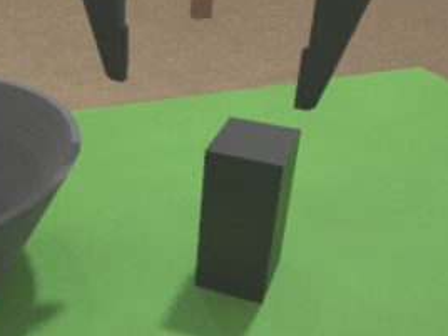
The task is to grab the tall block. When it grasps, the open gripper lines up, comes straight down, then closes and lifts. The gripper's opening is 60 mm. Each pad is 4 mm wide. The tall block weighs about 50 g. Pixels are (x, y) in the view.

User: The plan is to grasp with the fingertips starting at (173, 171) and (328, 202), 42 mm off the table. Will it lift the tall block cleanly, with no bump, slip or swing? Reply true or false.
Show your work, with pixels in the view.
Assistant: Way in: clear.
The fingers overlap it by 20 mm from their tips.
Width at the pads: 27 mm
Once gripped, the pads press on it head-on.
Weight: about 50 g
Center of mass: (246, 210), 1 mm horizontally from the middle of where it's gripped
The pads can hold that.
Answer: true
